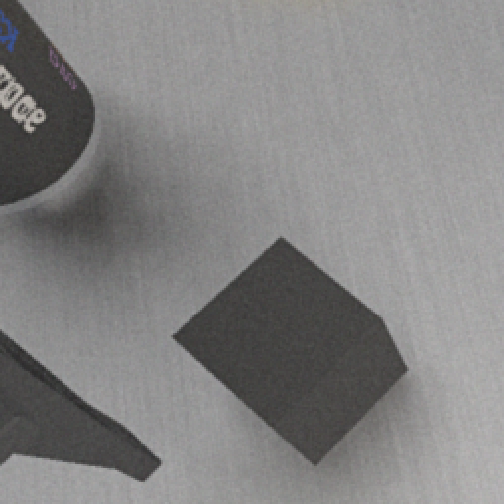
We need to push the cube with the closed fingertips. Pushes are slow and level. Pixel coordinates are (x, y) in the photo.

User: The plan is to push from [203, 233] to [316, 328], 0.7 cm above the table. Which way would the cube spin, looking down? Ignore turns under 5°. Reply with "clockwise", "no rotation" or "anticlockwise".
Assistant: clockwise
